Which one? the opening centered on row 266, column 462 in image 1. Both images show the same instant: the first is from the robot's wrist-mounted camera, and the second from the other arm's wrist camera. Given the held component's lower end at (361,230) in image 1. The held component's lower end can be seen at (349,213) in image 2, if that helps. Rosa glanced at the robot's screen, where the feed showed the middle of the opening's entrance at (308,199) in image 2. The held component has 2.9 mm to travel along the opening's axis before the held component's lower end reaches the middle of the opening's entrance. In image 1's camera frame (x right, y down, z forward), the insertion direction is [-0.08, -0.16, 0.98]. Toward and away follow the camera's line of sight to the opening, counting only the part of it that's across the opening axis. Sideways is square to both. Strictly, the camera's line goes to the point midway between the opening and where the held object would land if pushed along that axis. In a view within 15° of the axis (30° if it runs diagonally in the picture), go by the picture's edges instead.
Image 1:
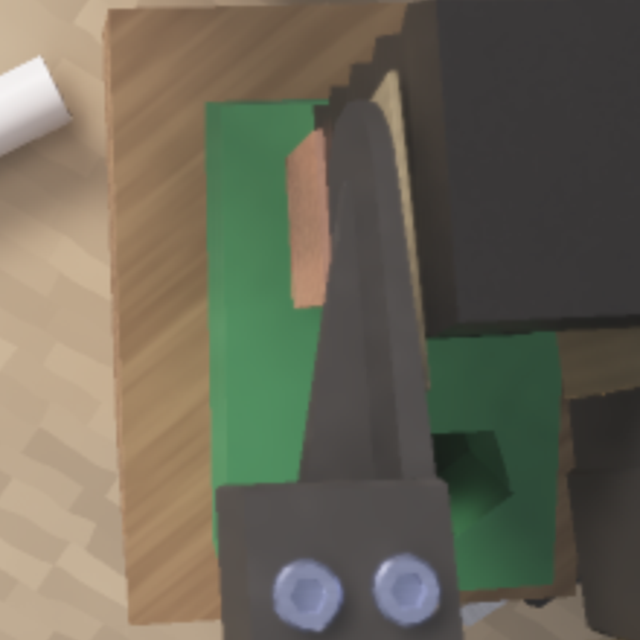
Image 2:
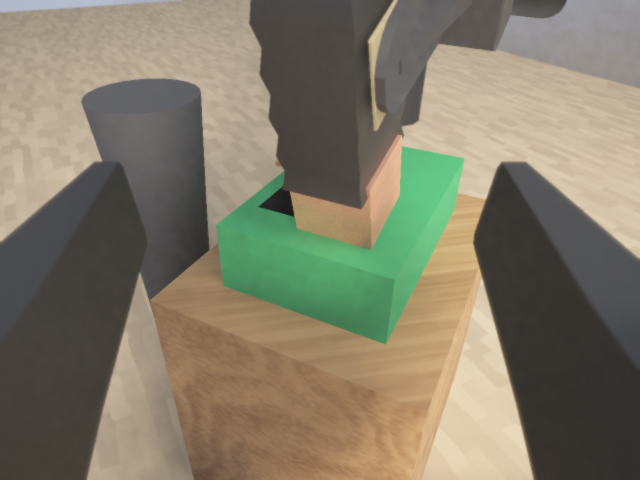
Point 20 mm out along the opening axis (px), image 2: (308,140)
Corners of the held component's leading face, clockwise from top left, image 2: (331,182), (396,198), (370,249), (300,229)
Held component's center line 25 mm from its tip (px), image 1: (412,210)
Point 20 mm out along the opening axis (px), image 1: (515,293)

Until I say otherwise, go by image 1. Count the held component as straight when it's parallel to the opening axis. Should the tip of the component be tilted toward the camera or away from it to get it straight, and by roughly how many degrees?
Toward the camera, 7°

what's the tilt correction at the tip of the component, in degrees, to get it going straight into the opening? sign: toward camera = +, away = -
+7°
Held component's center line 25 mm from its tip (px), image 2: (344,143)
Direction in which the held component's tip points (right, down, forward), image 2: [0.11, 0.67, 0.73]
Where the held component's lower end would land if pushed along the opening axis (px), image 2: (348,222)
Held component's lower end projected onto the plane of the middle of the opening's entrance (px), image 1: (356,227)

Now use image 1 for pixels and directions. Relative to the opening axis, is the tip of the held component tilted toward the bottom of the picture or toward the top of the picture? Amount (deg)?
Down, 13 degrees

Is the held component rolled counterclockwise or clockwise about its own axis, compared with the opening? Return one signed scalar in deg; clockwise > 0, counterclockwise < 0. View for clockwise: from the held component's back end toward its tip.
0

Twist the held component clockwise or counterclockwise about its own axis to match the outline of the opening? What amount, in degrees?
0 degrees

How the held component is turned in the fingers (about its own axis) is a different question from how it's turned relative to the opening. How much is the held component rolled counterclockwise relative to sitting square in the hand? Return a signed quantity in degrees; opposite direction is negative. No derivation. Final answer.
0

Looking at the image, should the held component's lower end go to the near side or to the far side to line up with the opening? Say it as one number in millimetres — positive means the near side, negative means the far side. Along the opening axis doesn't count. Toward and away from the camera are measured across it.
-18

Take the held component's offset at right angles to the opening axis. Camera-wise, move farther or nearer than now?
Farther

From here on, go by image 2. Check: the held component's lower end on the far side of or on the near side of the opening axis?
Near side

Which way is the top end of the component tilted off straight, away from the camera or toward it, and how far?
Toward the camera, 13 degrees
